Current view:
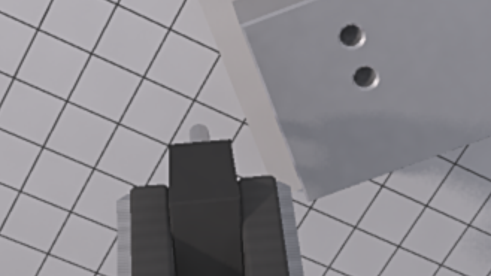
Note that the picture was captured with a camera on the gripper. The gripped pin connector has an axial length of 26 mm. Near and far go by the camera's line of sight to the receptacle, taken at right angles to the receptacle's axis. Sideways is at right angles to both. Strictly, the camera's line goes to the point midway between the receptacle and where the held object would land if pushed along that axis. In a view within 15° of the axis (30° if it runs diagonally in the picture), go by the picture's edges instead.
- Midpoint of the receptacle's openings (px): (358, 57)
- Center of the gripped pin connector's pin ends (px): (200, 154)
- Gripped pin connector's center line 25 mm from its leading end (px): (208, 255)
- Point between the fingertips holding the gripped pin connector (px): (204, 198)
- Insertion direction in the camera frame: [-0.06, -0.28, 0.96]
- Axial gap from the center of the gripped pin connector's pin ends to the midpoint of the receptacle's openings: 5.9 mm
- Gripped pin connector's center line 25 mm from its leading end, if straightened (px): (212, 253)
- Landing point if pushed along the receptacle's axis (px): (198, 137)

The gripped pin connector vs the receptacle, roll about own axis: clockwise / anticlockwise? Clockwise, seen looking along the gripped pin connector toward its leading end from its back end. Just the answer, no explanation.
Clockwise

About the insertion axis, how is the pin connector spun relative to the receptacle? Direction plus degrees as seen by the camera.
CW 17°

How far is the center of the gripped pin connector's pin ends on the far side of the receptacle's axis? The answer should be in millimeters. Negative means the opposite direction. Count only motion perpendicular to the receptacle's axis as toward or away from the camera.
+3.7

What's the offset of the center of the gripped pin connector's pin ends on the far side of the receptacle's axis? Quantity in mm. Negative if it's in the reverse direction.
+3.7

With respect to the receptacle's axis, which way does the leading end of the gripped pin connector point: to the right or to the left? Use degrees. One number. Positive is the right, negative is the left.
+1

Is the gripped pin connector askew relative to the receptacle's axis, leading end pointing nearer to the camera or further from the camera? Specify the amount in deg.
0°
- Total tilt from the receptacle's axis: 1°
